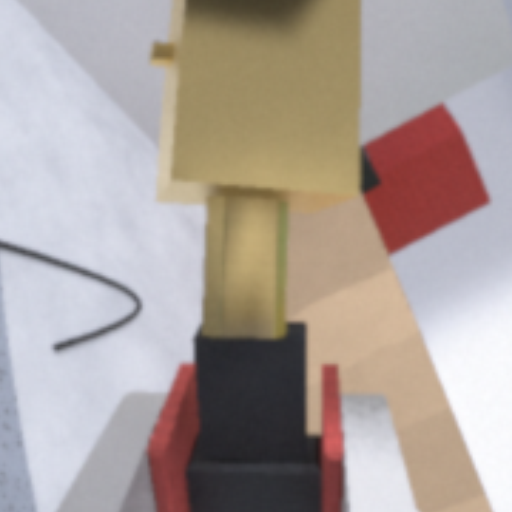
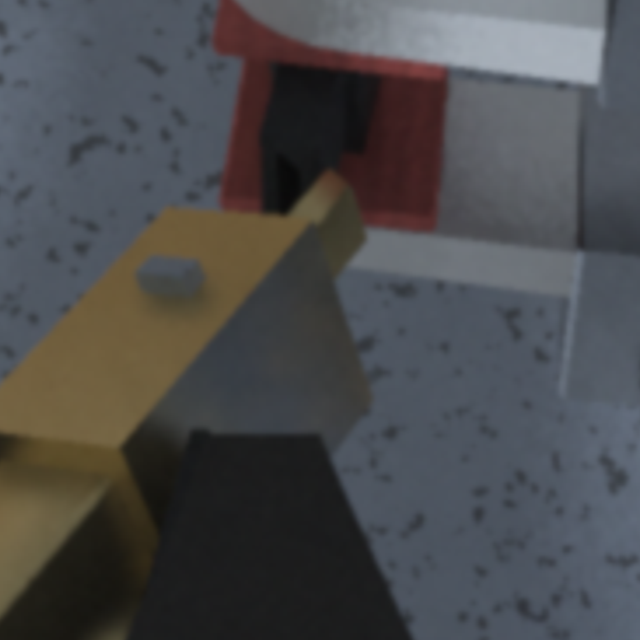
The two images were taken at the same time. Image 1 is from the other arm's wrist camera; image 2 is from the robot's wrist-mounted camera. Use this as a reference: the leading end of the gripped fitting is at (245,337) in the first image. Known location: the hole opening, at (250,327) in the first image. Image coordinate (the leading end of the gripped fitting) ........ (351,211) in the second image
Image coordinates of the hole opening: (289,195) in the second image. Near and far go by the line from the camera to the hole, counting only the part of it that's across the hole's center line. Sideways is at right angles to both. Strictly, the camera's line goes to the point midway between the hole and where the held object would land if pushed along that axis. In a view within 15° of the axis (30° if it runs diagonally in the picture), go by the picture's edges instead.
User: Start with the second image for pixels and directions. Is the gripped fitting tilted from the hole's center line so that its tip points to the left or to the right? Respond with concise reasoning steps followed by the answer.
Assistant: Tip at (351,211)
30 mm back along its center line: (135,471)
If it were straight, that would be at (282,517)
The difference has a component of 154.7 px to the left
At about 16.22 px/mm, that's 154.7 / 16.22 = 9.5 mm
Its tail end leans asin(9.5 / 30) = 18° that way, so its tip points to the right
Final answer: right

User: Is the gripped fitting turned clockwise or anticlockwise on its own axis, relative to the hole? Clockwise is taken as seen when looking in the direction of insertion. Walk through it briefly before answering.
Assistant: Across its tip, its midline runs from (337,168) to (364,252)
Matched to the hole, that would run from (352,172) to (350,249)
So it's rolled about 19° anticlockwise
Final answer: anticlockwise
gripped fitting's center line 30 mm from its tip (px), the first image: (260,6)
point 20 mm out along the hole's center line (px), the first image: (246,105)
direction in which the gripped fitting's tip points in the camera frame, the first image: [-0.03, 1.00, -0.03]
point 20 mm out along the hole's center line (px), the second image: (240,388)
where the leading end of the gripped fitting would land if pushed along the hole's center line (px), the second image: (352,204)
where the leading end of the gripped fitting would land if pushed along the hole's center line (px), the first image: (246,345)

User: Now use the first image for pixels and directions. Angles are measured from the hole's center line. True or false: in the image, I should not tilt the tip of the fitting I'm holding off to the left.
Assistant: True
